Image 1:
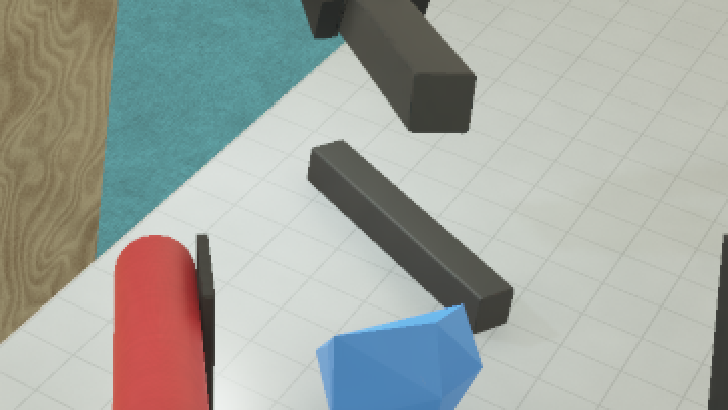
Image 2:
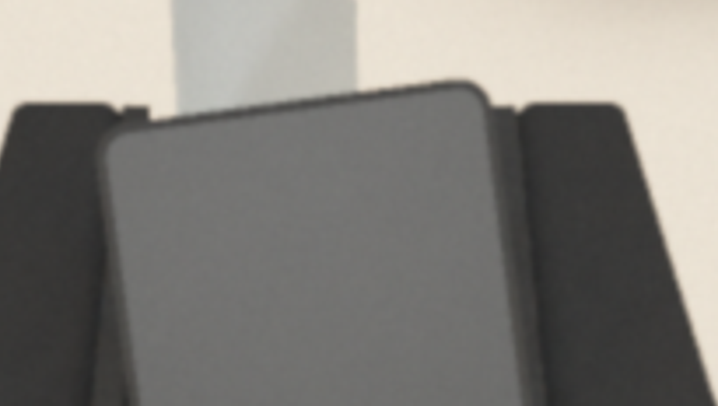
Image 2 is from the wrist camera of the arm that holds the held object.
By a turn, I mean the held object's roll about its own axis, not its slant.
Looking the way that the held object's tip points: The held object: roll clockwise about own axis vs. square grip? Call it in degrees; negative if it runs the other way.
-7.6
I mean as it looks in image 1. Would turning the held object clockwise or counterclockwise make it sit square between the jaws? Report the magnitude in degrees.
counterclockwise, 7.6°
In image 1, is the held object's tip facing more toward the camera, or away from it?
toward
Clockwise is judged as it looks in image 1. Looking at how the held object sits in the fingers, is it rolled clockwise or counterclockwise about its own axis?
clockwise
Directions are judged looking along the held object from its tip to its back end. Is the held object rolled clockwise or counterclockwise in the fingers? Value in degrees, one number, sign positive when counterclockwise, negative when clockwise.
-7.6
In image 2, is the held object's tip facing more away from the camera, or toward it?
away
